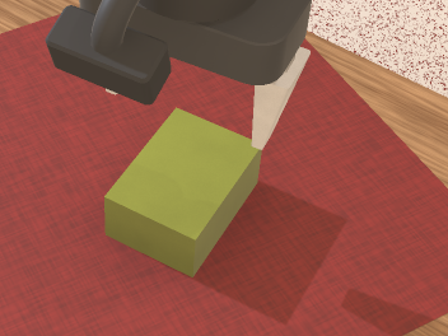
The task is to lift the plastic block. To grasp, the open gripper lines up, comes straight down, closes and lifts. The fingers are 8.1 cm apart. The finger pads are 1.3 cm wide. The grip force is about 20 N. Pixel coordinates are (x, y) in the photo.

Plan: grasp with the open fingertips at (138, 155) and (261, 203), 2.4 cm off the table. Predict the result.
It's held firmly, and lifts cleanly.
